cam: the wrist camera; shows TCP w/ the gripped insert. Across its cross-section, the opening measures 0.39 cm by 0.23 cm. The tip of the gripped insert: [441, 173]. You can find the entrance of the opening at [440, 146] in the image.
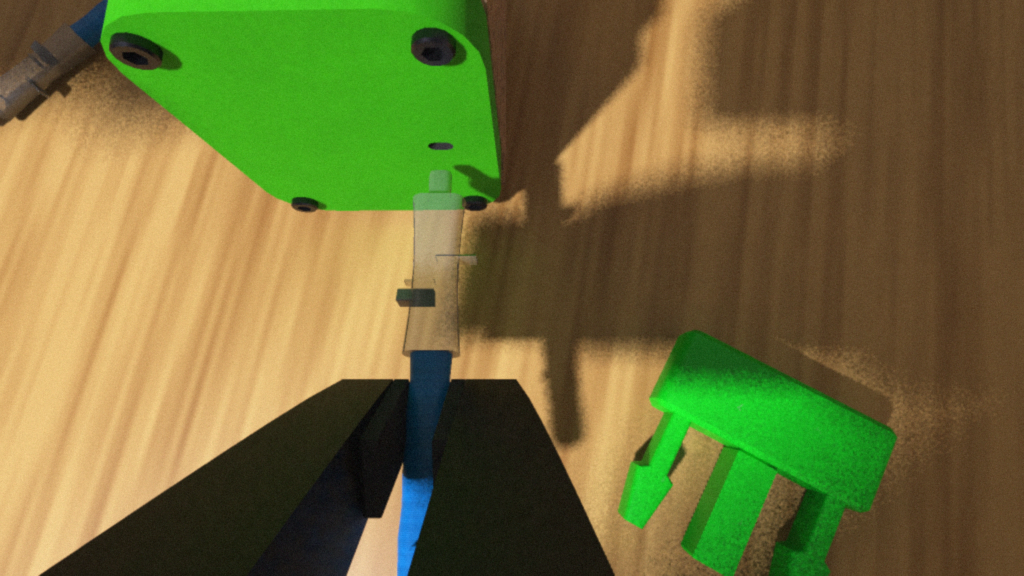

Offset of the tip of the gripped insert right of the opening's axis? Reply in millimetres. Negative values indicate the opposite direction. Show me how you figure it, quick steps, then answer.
Tip at [441, 173], opening at [440, 146]
Gap along the axis ≈ 3.5 mm
Pushed straight in, it lands at [441, 153]
Its miss has a component of 1.1 px right
Scale that way ≈ 6.28 px/mm
Offset = 1.1 / 6.28 = 0.2 mm
Final answer: 0.2
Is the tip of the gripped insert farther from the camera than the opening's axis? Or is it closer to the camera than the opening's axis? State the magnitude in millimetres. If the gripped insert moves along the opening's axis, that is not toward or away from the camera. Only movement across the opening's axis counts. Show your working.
Tip at [441, 173], opening at [440, 146]
Gap along the axis ≈ 3.5 mm
Pushed straight in, it lands at [441, 153]
Its miss has a component of 7.2 px farther from the camera
Scale that way ≈ 2.82 px/mm
Offset = 7.2 / 2.82 = 2.6 mm
Final answer: 2.6 mm farther
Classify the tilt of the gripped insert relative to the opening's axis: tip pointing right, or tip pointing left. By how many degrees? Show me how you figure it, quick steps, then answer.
Tip at [441, 173]
50 mm back along its center line: [423, 507]
If it were straight, that would be at [430, 502]
The difference has a component of 6.4 px left
At about 7.47 px/mm, that's 6.4 / 7.47 = 0.9 mm
Its back end leans asin(0.9 / 50) = 1° that way, so its tip points right
Final answer: 1° right
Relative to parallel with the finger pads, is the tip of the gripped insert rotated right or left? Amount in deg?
0°
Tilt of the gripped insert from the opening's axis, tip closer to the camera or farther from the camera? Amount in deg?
8° farther
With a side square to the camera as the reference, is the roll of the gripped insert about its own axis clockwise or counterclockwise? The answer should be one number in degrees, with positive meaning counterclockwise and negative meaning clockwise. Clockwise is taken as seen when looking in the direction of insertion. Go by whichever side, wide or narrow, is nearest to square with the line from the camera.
9
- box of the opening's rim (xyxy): [428, 142, 453, 149]
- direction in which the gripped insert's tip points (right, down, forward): [0.00, -0.94, 0.35]
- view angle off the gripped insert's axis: 58°
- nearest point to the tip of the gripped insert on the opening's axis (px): [440, 166]
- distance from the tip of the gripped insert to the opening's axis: 2.6 mm
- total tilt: 8°
